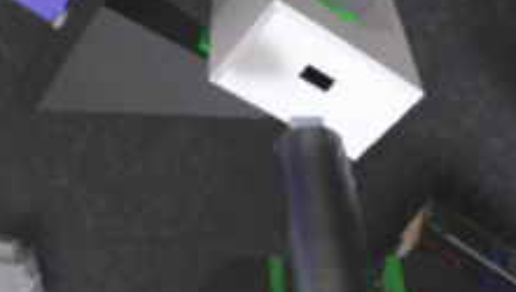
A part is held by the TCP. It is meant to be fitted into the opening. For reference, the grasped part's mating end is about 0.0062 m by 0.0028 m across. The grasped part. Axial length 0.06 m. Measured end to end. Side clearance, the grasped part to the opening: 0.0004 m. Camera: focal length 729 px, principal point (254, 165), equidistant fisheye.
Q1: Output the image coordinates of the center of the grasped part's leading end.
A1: (305, 121)
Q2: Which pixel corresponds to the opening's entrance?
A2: (317, 78)
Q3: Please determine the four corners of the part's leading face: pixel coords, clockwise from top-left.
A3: (289, 115), (323, 114), (322, 126), (288, 127)
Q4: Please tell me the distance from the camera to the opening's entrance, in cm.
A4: 13.7 cm
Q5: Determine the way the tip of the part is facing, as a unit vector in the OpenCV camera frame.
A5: [-0.05, -0.70, 0.71]
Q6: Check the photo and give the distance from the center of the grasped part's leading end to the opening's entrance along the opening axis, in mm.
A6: 8 mm
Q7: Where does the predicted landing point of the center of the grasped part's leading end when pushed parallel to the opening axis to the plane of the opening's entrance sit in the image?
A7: (302, 93)
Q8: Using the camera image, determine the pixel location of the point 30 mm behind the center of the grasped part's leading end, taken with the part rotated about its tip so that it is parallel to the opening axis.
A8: (319, 247)
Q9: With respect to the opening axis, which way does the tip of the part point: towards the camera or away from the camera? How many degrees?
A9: Towards, 2 deg
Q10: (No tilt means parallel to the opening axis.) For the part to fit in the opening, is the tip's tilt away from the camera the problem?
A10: No
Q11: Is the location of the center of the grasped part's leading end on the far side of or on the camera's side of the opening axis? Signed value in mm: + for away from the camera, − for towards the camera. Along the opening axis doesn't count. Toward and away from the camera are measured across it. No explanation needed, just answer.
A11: 3
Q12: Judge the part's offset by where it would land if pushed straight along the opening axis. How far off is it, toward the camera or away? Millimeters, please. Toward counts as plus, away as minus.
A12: -3 mm
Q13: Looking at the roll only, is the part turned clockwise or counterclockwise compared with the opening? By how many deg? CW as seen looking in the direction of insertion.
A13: Counterclockwise, 35 deg
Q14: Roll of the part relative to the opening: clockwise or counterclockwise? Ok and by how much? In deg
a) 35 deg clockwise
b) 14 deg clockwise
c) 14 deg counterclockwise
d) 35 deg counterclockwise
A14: d
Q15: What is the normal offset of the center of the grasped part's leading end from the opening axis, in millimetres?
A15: 4 mm
